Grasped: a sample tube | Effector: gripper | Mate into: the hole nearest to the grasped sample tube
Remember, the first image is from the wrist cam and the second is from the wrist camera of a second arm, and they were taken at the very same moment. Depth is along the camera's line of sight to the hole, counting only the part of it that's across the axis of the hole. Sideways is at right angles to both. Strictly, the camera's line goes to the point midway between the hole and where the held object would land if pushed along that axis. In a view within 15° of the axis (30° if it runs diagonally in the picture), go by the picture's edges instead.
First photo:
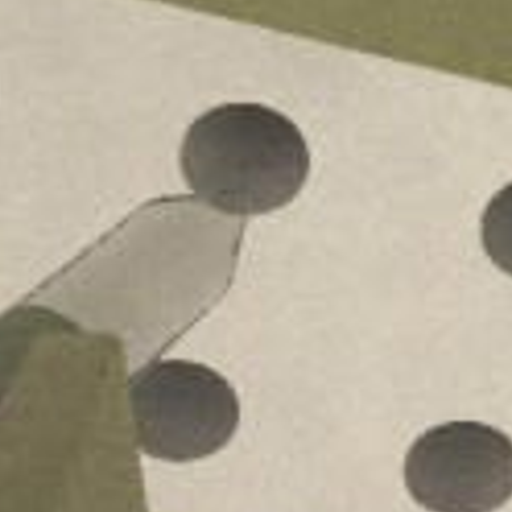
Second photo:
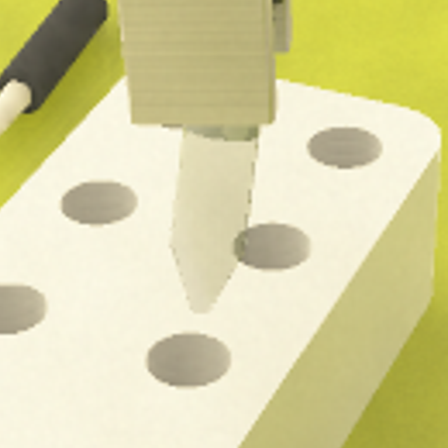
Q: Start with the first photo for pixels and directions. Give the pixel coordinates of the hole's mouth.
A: (244, 160)
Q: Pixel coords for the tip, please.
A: (238, 202)
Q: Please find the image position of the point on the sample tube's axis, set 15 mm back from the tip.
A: (130, 296)
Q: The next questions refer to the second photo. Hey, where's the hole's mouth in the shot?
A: (188, 359)
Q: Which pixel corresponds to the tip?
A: (199, 310)
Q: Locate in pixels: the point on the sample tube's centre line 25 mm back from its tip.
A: (221, 128)
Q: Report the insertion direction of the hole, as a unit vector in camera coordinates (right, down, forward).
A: [0.03, 0.79, 0.61]
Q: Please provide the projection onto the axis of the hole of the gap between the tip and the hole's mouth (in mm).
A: 9.9 mm
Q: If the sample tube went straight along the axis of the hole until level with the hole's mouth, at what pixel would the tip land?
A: (201, 368)
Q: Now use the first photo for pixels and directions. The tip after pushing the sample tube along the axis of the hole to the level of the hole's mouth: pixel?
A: (262, 140)
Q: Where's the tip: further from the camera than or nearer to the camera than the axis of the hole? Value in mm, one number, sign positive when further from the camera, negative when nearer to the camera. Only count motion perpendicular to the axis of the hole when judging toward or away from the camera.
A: -2.5
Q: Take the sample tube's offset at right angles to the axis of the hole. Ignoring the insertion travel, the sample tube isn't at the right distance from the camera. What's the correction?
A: Move it farther from the camera.
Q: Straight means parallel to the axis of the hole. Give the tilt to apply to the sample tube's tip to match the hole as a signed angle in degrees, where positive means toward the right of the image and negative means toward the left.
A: -19°
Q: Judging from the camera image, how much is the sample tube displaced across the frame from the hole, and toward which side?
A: 0.8 mm toward the right
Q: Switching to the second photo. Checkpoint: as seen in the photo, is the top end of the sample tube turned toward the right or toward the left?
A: right
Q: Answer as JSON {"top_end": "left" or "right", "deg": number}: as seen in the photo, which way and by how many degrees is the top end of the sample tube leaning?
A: {"top_end": "right", "deg": 8}
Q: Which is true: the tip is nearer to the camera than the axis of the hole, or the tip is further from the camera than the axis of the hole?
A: Nearer
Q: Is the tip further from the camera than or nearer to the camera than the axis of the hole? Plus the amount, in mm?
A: Nearer, 2.0 mm
